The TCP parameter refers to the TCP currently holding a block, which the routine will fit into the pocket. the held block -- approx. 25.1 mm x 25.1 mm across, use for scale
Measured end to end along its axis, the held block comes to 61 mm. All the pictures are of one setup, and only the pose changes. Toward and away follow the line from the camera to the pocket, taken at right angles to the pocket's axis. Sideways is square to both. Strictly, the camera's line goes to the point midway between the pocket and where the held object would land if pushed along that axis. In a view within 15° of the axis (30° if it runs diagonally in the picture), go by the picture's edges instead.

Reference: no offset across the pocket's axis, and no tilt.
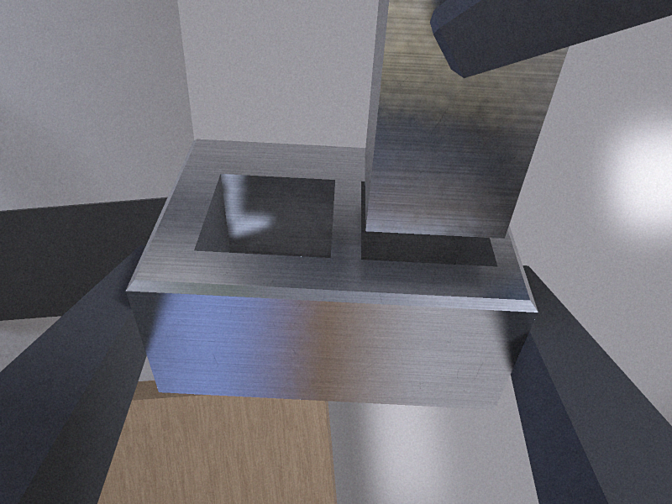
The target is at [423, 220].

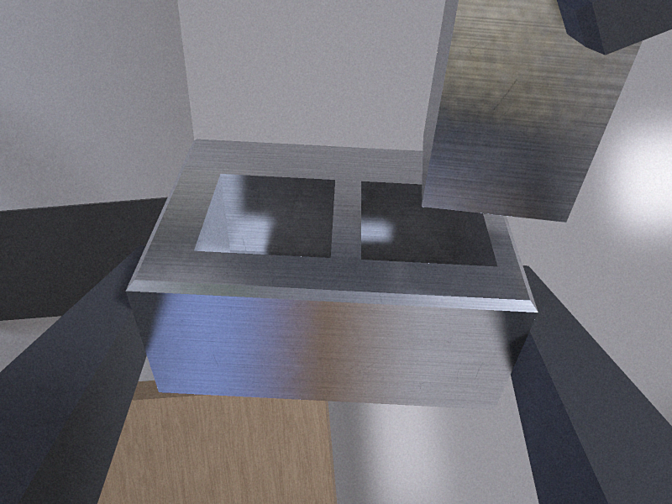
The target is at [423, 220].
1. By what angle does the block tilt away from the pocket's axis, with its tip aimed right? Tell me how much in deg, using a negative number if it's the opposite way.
0
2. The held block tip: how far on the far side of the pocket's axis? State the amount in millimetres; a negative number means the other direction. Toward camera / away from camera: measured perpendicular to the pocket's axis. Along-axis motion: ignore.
3.5
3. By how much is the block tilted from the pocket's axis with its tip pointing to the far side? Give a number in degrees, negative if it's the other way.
0

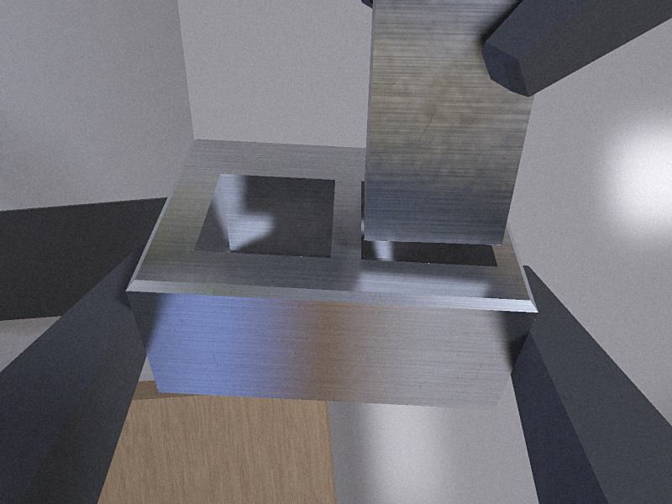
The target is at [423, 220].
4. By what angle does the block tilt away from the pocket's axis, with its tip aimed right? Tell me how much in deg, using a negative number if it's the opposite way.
4
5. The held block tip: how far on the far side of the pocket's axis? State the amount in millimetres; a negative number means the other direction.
0.0
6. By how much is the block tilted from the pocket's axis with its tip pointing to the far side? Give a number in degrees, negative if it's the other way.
-9

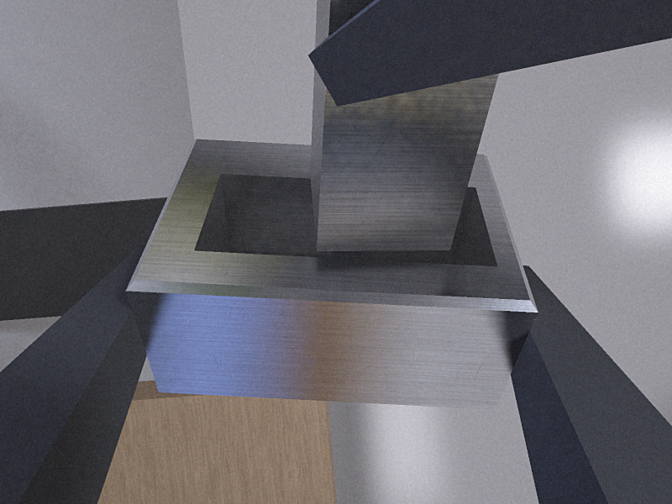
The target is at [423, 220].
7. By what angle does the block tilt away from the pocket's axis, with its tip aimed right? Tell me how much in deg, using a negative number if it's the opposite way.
-1
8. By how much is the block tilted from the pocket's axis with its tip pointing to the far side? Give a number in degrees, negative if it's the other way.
-1
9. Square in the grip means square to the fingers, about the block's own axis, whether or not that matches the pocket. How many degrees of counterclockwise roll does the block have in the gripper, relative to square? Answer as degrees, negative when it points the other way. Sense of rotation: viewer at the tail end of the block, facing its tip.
25

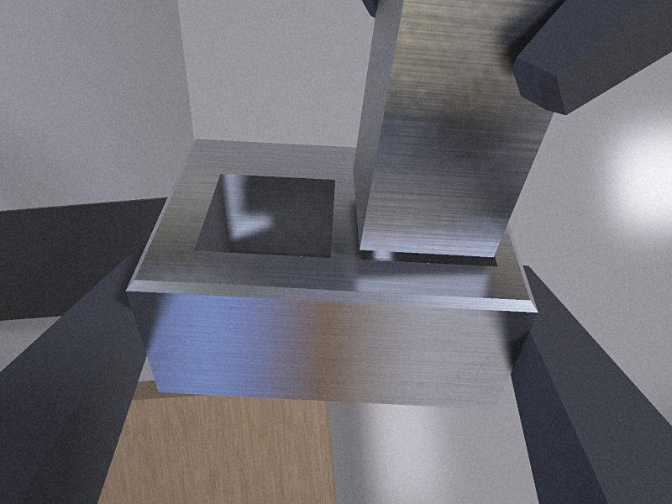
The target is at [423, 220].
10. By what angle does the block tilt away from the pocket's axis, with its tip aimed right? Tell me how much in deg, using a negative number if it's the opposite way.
-3
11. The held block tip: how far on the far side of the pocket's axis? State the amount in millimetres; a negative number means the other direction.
-1.3
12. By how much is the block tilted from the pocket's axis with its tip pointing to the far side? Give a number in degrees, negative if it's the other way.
0
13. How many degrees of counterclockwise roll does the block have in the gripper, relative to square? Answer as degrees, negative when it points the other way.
-29

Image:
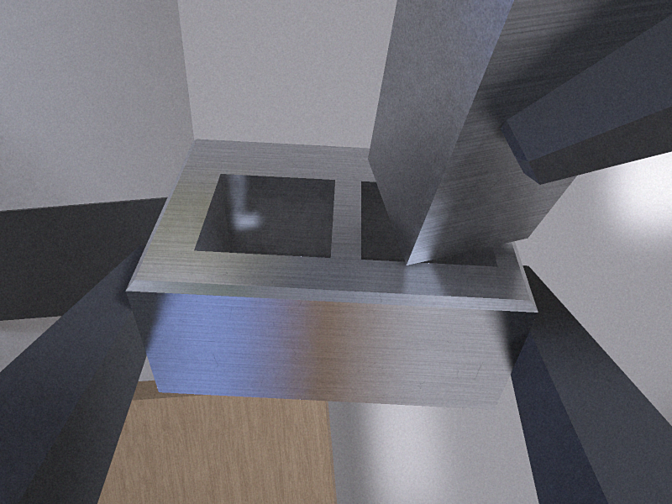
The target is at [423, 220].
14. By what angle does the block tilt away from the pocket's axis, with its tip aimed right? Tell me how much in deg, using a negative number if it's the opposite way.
-6
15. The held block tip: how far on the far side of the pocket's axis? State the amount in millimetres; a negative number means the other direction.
1.7
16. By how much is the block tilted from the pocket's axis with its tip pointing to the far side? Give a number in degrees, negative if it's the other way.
19
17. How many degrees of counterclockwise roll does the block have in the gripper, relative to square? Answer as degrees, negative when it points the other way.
0

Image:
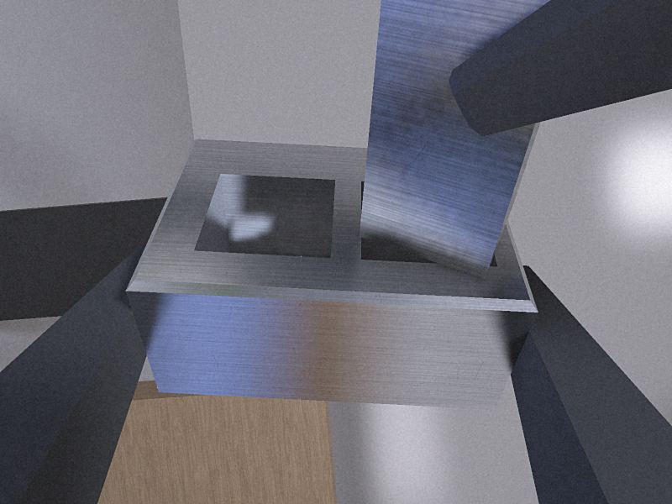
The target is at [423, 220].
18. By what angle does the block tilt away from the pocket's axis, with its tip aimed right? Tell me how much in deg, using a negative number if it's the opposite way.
0
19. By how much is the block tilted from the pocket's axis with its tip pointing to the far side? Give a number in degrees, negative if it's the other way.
0
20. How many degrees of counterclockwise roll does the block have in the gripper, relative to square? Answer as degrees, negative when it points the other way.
-24

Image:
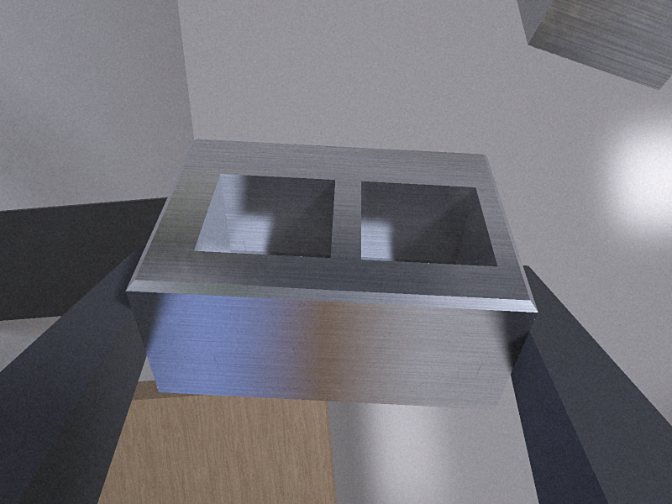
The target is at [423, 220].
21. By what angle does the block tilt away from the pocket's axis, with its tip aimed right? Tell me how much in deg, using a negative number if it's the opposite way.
-15
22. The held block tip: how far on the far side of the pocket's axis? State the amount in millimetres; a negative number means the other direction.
23.8
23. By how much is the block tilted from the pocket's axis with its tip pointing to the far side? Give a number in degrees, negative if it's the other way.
2
